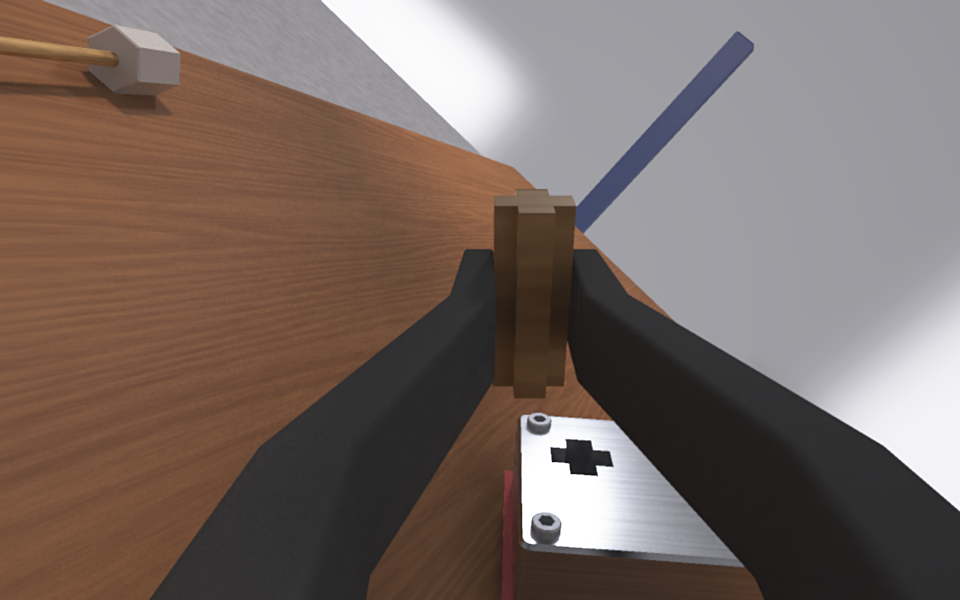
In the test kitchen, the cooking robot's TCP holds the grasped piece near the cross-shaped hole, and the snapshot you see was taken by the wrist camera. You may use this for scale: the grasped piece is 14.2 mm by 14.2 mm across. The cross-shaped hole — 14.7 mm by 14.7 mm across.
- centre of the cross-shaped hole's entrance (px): [581, 456]
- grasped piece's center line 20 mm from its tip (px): [530, 289]
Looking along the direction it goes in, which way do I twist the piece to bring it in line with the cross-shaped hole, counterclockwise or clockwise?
Twist it 3.0° clockwise.
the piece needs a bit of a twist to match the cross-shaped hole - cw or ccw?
cw
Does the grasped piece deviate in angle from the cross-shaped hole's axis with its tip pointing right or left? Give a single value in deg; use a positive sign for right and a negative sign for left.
2.2
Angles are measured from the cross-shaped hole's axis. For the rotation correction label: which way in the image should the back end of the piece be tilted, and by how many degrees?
Right, 2.2°
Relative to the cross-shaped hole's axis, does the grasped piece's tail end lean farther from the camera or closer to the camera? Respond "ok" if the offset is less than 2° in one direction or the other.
closer
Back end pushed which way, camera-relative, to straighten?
Away from the camera.
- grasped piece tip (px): [527, 378]
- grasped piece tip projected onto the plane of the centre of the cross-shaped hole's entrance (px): [517, 487]
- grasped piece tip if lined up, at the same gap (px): [594, 354]
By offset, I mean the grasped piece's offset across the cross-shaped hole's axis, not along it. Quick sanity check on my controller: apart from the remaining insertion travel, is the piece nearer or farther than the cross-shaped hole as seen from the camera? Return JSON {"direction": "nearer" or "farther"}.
{"direction": "nearer"}
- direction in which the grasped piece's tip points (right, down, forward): [0.00, 0.90, 0.44]
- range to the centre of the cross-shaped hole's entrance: 15.8 cm
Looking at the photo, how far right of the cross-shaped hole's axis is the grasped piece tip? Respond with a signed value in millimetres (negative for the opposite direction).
-13.5
